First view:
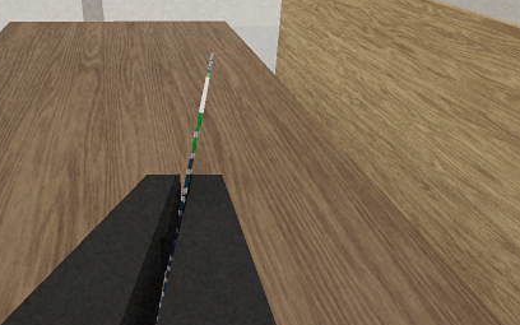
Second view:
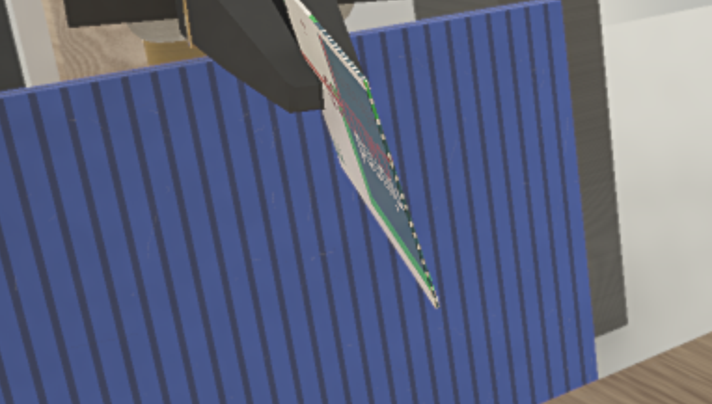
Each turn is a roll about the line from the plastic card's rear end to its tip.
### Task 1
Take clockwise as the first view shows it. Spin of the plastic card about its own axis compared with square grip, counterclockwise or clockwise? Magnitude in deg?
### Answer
12° clockwise
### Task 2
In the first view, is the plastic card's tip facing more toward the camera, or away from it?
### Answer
Away
